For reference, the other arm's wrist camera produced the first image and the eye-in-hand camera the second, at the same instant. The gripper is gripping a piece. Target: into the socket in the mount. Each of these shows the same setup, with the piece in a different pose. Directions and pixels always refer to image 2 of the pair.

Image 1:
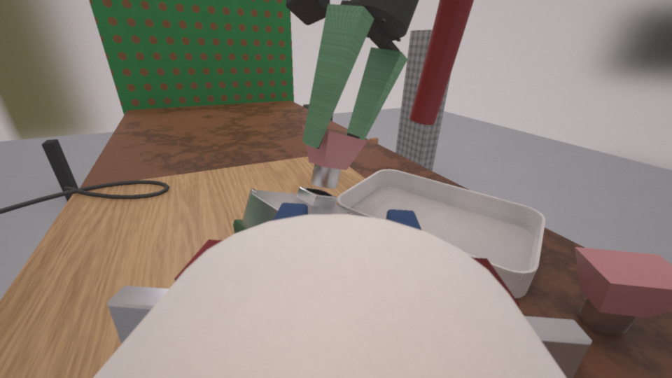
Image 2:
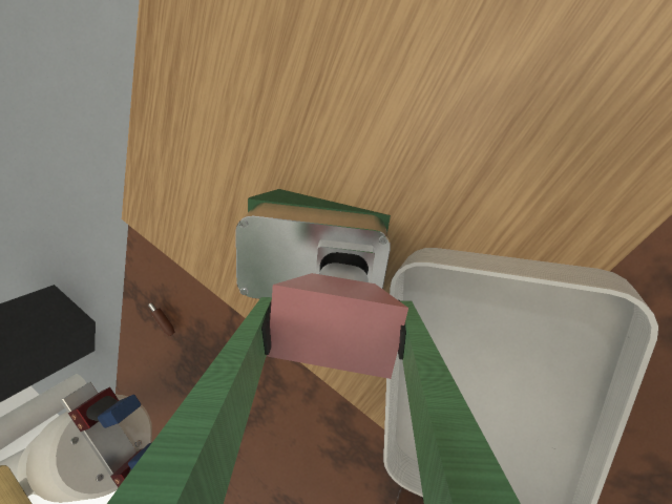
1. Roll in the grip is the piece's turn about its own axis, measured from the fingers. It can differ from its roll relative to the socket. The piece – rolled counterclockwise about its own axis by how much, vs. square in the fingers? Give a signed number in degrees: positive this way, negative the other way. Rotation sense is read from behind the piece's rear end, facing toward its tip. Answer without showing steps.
-7.9
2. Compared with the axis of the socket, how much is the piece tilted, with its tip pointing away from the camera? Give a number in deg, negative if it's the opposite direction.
3.1
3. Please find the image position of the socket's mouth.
(343, 269)
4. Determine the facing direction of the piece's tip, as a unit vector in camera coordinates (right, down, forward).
[0.10, -0.34, 0.93]

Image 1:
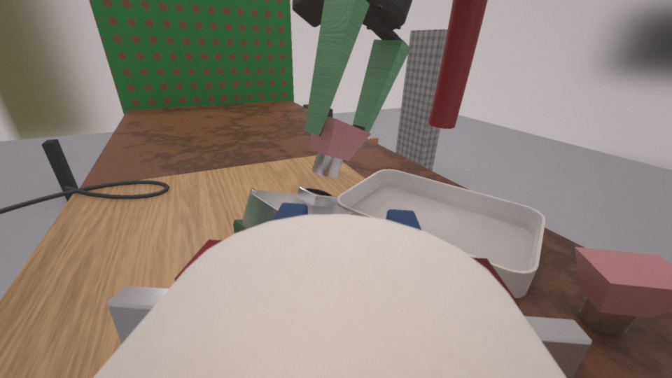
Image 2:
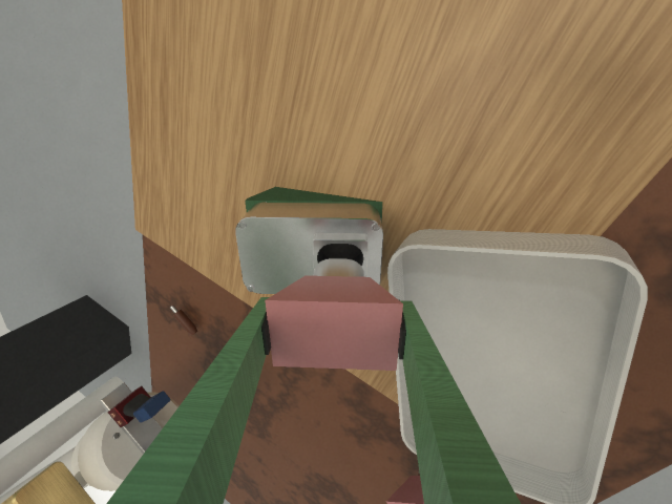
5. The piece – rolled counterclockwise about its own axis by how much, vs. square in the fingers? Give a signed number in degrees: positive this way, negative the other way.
0.0
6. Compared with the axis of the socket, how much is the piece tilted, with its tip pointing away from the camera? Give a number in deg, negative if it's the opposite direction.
0.0
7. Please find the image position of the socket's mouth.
(340, 258)
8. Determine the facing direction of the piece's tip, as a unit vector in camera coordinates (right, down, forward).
[0.06, -0.44, 0.90]
